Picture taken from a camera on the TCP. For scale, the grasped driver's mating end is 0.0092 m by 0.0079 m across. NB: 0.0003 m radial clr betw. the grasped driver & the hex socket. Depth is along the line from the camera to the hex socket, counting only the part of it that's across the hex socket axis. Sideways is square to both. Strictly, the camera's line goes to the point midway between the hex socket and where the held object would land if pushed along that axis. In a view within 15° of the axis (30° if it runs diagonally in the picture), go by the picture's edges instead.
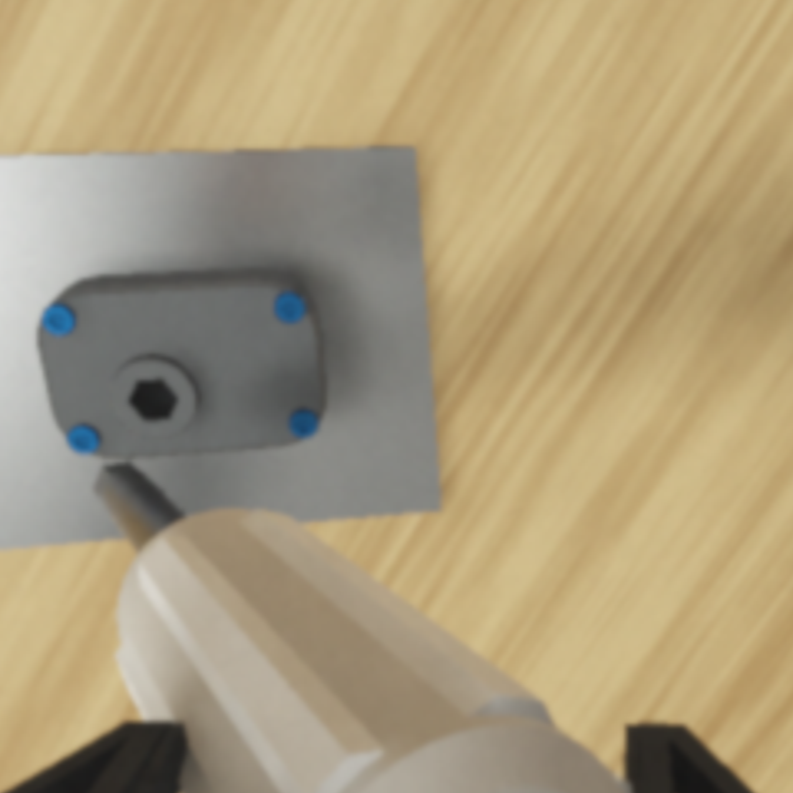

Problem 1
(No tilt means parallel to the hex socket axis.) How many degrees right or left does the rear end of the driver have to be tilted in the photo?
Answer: 11° left.

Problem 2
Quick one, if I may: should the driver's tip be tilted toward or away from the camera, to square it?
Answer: Toward

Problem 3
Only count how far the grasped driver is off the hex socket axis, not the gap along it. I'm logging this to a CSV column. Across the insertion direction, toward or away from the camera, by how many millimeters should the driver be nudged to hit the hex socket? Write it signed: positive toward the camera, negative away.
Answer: 5.6

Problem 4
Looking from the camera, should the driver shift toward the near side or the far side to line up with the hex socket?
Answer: Near side
